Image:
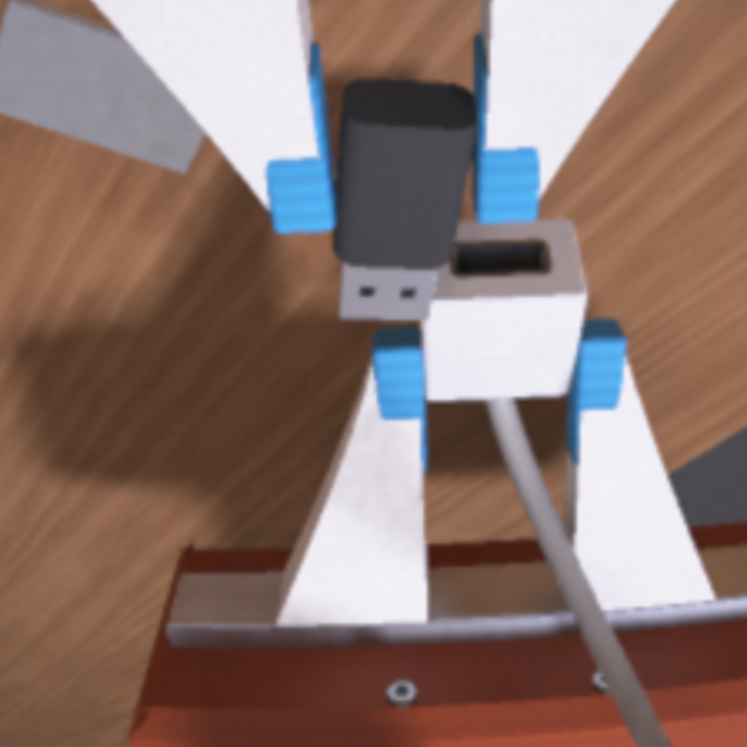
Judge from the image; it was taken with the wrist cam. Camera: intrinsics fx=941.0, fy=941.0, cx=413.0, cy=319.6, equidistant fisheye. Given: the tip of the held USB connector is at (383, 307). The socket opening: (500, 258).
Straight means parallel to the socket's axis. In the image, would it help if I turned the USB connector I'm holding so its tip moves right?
Yes
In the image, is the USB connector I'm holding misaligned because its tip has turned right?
No
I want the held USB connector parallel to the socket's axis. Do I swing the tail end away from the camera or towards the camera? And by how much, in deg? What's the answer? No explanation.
Towards, 1°
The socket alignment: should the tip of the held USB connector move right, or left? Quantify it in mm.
Right, 16.0 mm
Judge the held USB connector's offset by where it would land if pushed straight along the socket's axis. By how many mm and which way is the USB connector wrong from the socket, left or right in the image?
16.0 mm left
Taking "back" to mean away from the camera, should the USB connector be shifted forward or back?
back
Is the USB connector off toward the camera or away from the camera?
toward the camera
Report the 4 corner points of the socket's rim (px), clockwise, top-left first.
(454, 246), (542, 243), (546, 270), (456, 273)
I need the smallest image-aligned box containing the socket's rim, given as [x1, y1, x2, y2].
[454, 243, 546, 273]
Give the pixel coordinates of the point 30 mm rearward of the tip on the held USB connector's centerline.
(406, 133)
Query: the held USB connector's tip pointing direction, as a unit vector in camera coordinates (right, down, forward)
[-0.11, 0.63, 0.77]
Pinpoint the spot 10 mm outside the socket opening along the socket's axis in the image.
(503, 207)
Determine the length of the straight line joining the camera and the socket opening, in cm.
13.3 cm
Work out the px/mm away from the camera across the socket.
5.3
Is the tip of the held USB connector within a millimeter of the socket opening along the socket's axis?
Yes
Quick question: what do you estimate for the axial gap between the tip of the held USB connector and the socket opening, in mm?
0.9 mm
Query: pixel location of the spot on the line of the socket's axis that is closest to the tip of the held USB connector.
(500, 253)
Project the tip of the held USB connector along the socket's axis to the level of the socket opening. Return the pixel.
(383, 311)
